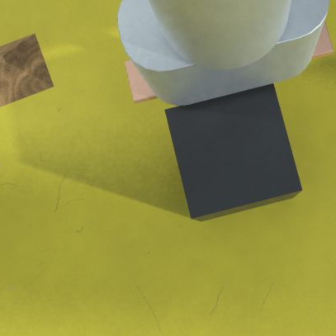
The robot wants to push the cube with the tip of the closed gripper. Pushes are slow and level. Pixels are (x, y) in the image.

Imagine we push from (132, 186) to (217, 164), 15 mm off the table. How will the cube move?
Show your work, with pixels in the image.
In the image, it goes mostly right.
The center of mass is at (234, 157).
The push's line passes through the center of mass.
Pushing right, through the center of mass, slides it with almost no turn.
Answer: It slides along with almost no turn.
